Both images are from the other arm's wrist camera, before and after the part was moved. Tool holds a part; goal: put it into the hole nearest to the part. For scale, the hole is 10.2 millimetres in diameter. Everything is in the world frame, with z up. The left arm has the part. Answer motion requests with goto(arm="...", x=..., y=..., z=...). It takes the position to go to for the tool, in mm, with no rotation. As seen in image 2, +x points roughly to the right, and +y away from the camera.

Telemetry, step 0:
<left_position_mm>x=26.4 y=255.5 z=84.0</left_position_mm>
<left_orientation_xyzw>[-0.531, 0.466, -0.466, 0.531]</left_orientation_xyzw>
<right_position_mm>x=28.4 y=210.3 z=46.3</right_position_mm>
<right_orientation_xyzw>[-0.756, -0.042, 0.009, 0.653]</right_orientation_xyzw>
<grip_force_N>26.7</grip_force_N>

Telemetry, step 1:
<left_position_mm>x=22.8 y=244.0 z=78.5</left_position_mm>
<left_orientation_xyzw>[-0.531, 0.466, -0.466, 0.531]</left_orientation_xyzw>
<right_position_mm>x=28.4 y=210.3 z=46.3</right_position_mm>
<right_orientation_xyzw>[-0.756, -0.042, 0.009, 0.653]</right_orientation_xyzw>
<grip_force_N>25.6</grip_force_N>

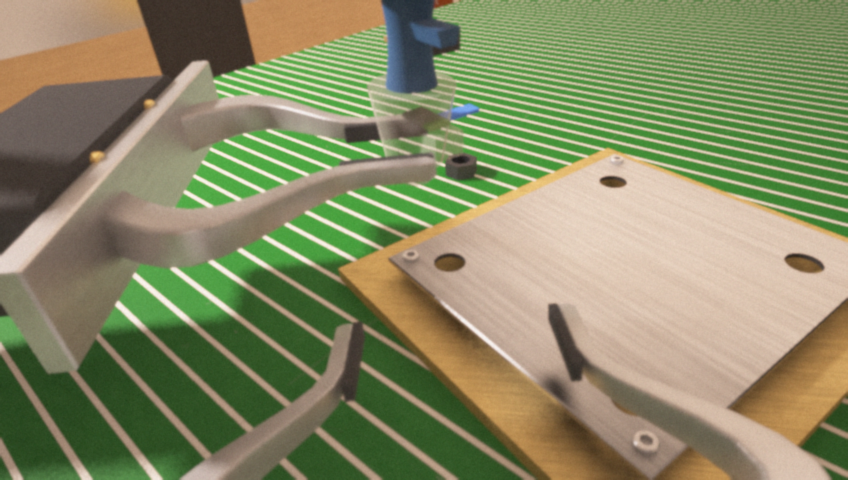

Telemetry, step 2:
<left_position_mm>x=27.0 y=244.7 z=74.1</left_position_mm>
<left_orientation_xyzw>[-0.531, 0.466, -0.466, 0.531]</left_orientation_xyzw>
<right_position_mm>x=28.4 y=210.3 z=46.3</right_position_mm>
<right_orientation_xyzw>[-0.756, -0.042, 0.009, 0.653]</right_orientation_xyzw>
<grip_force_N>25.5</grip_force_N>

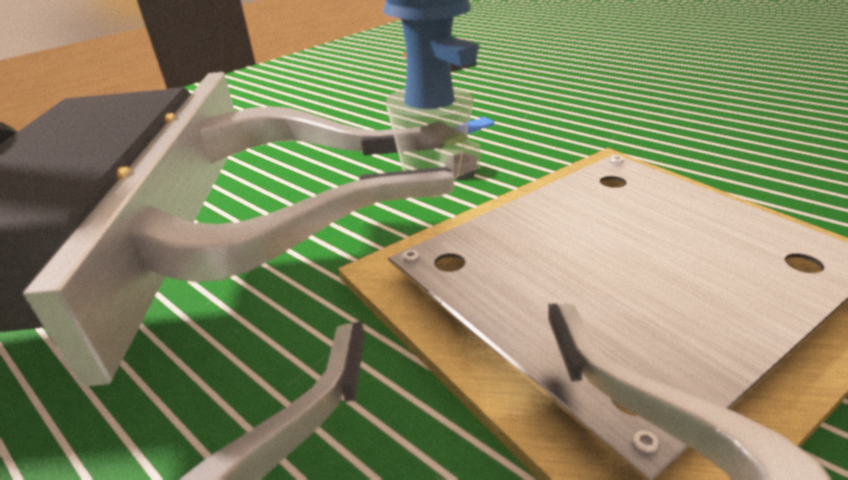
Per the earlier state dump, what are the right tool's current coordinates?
x=28.4 y=210.3 z=46.3
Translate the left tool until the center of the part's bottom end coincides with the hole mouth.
goto(arm="left", x=31.0, y=247.1, z=46.7)
